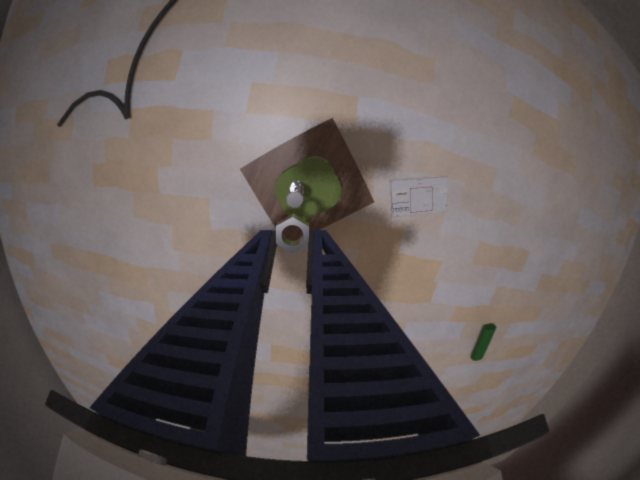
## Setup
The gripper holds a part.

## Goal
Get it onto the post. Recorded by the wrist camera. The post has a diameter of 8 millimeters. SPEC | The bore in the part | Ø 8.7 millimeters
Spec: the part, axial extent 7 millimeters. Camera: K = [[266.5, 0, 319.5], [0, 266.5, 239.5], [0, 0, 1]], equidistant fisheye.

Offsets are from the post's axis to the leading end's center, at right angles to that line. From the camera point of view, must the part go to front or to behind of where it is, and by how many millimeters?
To front, 8.6 mm
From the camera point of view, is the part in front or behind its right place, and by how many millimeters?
Behind, 8.6 mm
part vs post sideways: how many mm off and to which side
1.9 mm, right
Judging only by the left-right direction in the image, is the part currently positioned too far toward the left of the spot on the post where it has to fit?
No
